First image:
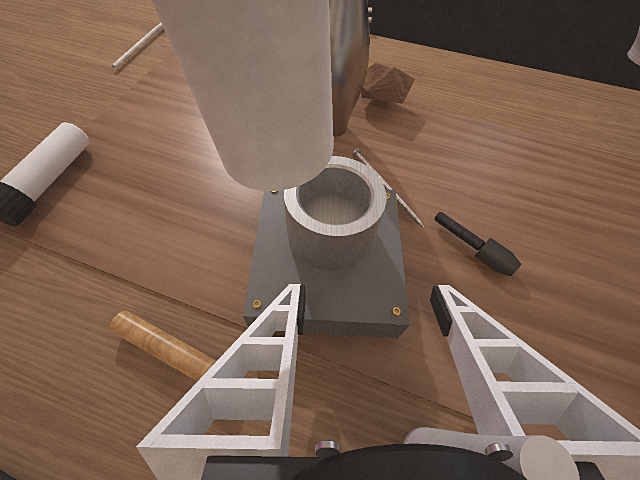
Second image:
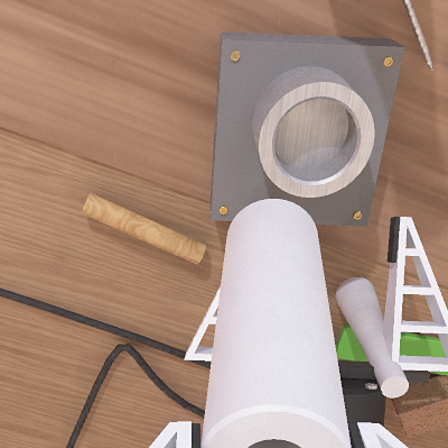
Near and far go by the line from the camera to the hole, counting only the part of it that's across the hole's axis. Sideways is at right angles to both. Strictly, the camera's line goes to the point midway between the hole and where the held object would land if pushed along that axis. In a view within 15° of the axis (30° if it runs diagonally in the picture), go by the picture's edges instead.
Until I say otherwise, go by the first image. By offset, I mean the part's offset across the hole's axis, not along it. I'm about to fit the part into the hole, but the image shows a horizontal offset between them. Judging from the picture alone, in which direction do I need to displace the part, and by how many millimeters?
Right, 19.7 mm.

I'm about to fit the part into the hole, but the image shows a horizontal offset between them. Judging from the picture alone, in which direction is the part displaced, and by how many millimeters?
Left, 19.7 mm.

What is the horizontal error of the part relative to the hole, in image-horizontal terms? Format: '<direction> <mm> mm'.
left 19.7 mm

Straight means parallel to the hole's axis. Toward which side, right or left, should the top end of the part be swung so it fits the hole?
right

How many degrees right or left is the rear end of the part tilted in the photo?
5.4° left.

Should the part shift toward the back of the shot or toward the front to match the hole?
Toward the back
